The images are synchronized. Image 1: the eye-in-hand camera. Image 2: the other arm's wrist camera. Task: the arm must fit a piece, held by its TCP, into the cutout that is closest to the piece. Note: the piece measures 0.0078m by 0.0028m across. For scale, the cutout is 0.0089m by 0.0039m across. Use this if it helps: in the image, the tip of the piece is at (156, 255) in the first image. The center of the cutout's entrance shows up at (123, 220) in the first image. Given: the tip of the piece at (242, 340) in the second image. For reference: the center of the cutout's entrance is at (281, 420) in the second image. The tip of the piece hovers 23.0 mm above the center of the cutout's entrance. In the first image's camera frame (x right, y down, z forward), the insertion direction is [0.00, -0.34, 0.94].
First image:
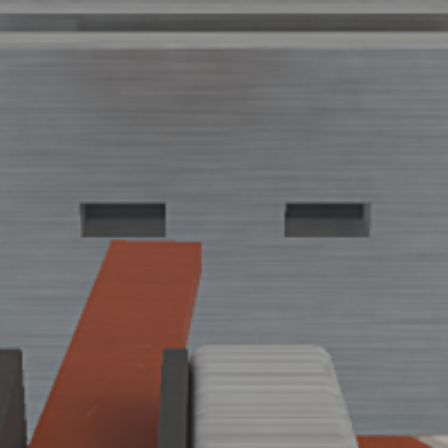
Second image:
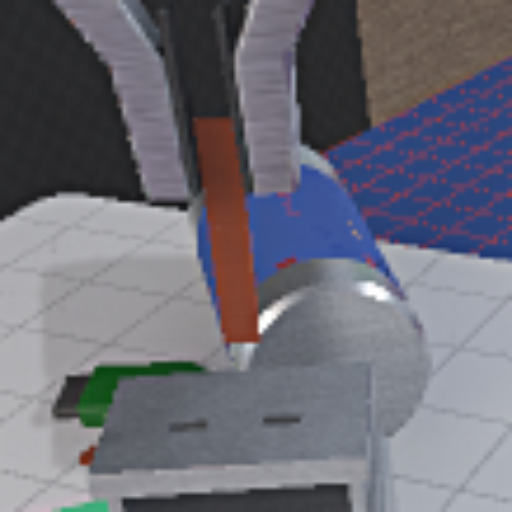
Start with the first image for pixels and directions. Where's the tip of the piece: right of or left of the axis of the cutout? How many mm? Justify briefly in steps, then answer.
Tip at (156, 255), cutout at (123, 220)
Gap along the axis ≈ 23.0 mm
Pushed straight in, it lands at (164, 176)
Its miss has a component of 35.0 px right
Scale that way ≈ 9.72 px/mm
Offset = 35.0 / 9.72 = 3.6 mm
Answer: right, 3.6 mm

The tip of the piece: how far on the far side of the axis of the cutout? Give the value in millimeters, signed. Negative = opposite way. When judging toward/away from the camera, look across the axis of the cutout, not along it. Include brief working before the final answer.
The first image: tip at (156, 255), cutout at (123, 220)
The second image: tip at (242, 340), cutout at (281, 420)
Let g be the gap along the axis, d the offset away from the first image's camera, and s the offset to the right in the first image
s ≈ 3.6 mm
In the first image it looks 2.5 mm out along the axis: 0.33 g + 0.94 d - 0.04 s = 2.5
In the second image it looks 18.0 mm out along the axis: 0.87 g + 0.47 d + 0.15 s = 18.0
Solving: g = 22.9 mm, d = -5.2 mm
Answer: -5.2

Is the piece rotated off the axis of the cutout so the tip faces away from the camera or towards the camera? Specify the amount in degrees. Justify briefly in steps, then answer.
If it were straight, the piece would be seen about 21° from end-on
It's seen about 21° from end-on
Its rear end leans 21 - 21 = 0°
Answer: 0°

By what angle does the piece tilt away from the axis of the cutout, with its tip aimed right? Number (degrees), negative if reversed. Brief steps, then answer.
Tip at (156, 255)
30 mm back along its center line: (111, 407)
If it were straight, that would be at (141, 413)
The difference has a component of 31.1 px left
At about 15.08 px/mm, that's 31.1 / 15.08 = 2.1 mm
Its rear end leans asin(2.1 / 30) = 4° that way, so its tip points right
Answer: 4
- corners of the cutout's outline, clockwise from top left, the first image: (79, 202), (165, 202), (166, 237), (80, 237)
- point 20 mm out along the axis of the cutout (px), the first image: (110, 292)
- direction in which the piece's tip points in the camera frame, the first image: [0.07, -0.33, 0.94]
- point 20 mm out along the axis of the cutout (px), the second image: (267, 341)
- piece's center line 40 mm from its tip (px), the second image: (220, 157)
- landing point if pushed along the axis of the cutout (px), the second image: (260, 432)

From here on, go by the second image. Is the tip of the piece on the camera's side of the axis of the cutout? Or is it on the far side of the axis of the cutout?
camera's side

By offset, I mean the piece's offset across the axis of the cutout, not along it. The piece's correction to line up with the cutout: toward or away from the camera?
Away
